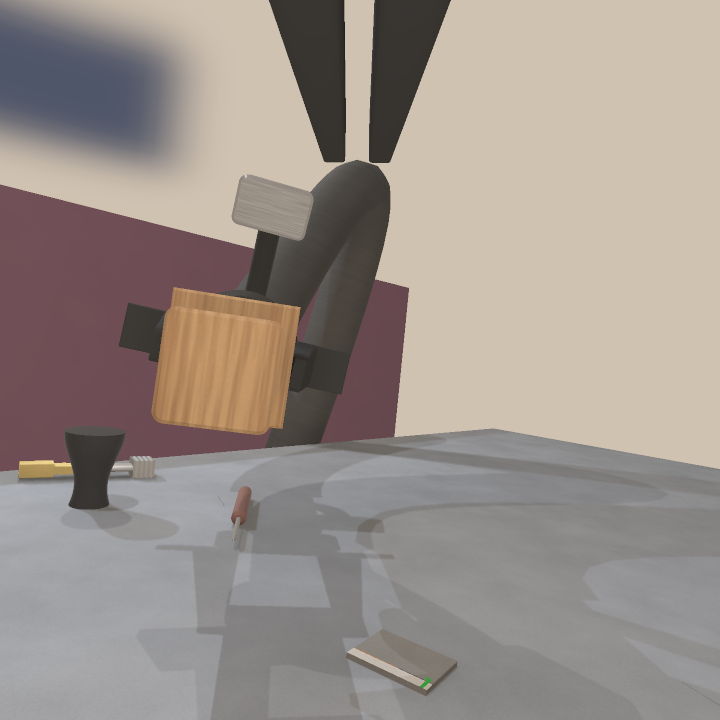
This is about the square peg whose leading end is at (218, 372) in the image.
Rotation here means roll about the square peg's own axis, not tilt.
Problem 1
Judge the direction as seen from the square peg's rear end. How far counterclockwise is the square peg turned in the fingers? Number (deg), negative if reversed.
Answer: -4

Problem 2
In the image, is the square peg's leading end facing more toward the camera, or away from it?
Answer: toward
